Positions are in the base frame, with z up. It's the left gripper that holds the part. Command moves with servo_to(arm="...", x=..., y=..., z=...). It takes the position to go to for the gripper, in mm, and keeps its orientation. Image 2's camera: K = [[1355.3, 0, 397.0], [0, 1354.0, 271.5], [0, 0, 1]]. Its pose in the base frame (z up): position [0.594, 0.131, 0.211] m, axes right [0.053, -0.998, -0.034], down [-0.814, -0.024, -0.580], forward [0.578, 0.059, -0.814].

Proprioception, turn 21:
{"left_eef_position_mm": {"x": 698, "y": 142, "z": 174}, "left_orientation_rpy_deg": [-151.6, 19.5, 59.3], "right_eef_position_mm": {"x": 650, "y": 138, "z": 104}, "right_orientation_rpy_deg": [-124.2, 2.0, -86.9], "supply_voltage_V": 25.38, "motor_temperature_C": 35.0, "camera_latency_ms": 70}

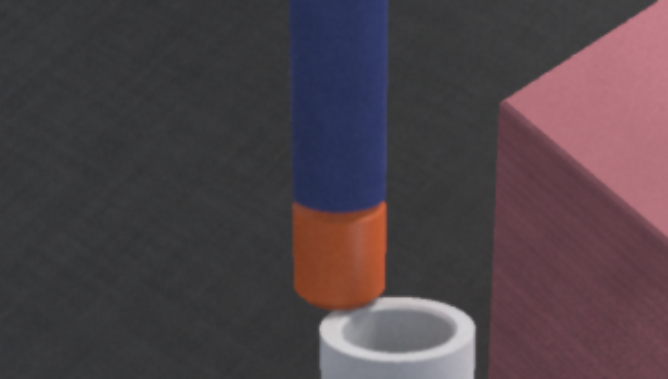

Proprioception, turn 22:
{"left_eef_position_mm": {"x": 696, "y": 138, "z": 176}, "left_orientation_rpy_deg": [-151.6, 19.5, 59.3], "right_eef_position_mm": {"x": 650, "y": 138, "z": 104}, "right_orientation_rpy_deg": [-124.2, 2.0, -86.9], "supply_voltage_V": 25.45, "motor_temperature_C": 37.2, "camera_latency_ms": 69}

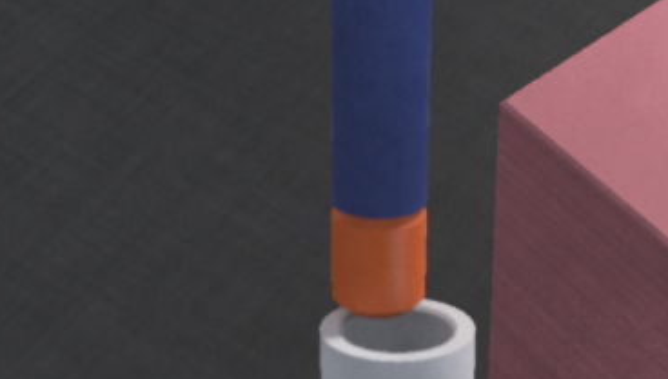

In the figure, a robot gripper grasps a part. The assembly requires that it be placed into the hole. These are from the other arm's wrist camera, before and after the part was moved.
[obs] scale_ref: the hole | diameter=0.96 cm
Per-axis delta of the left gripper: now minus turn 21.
{"x": -2, "y": -4, "z": 2}

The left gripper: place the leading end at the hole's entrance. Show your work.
Now at {"x": 696, "y": 138, "z": 176}
Move by {"x": -3, "y": -2, "z": 1}
x: 696 - 3 = 693
y: 138 - 2 = 136
z: 176 + 1 = 177
=> servo_to(arm="left", x=693, y=136, z=177)

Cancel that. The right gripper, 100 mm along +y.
servo_to(arm="right", x=650, y=238, z=104)
